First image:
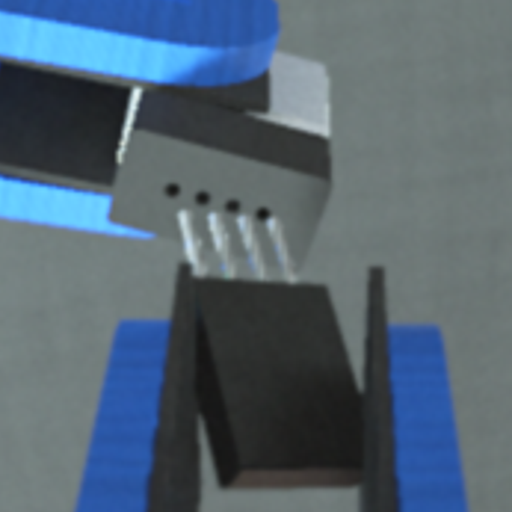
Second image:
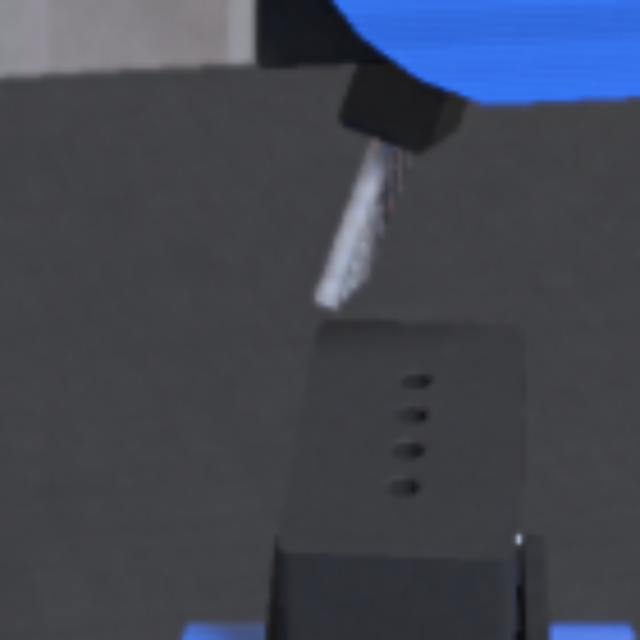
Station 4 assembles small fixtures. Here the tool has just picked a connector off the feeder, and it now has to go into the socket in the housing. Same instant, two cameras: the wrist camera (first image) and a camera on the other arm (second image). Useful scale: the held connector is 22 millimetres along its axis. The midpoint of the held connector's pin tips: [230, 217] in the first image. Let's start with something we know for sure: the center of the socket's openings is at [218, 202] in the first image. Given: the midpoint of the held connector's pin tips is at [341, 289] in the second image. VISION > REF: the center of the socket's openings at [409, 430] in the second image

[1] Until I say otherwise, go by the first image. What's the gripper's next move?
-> Tilt the connector's rear end 16 deg left and 24 deg towards the camera, pivoting on its tip. Twist it 7 deg counterclockwise, as seen from its rear end. Shift the connector 1 mm left and 3 mm away from the camera. Then push it straight in.
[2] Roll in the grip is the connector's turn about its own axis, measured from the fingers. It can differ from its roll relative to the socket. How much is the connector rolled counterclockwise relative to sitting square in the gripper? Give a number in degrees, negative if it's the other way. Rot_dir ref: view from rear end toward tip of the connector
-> -27
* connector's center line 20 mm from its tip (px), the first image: [294, 450]
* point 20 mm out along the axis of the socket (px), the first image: [206, 349]
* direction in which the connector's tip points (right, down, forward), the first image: [-0.24, -0.78, 0.57]
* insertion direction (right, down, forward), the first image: [0.00, -0.48, 0.88]
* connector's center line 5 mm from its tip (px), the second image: [383, 171]
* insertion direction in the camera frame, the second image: [0.00, 0.84, 0.54]
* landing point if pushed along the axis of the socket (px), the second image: [345, 421]
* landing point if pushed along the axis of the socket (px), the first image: [233, 176]
